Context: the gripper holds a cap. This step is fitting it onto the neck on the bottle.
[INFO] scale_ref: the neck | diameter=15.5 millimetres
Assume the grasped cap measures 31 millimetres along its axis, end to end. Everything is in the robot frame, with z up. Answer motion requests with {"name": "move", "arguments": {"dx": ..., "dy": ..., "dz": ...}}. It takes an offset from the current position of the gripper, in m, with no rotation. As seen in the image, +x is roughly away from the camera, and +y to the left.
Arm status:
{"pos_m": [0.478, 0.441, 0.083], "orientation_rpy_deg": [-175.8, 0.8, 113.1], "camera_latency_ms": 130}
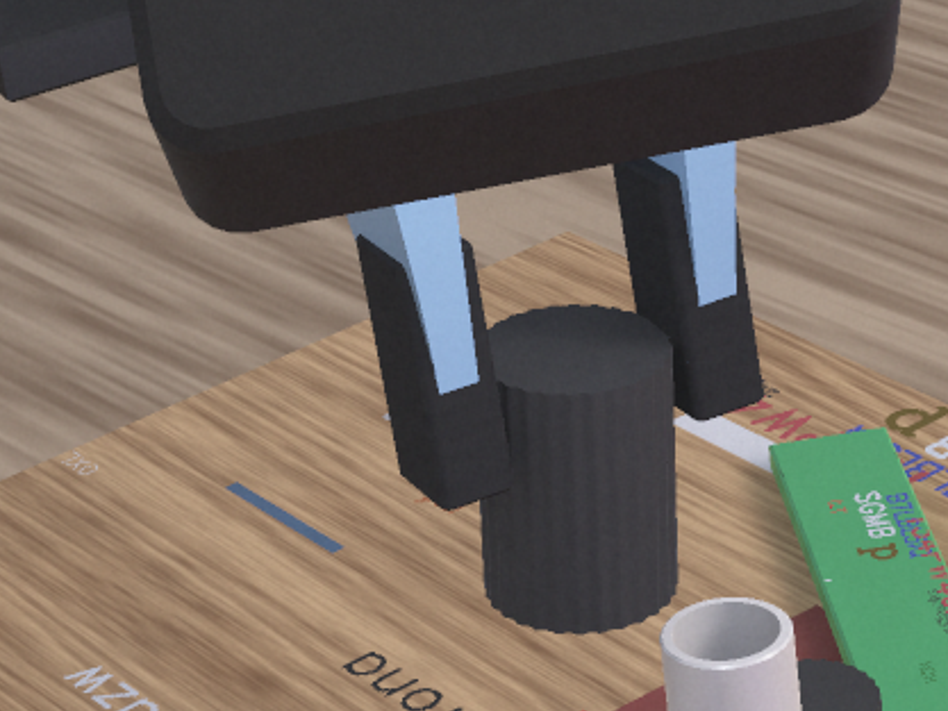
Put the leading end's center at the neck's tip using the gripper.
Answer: {"name": "move", "arguments": {"dx": -0.006, "dy": -0.016, "dz": -0.005}}
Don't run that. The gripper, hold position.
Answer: {"name": "move", "arguments": {"dx": 0.000, "dy": 0.000, "dz": 0.000}}
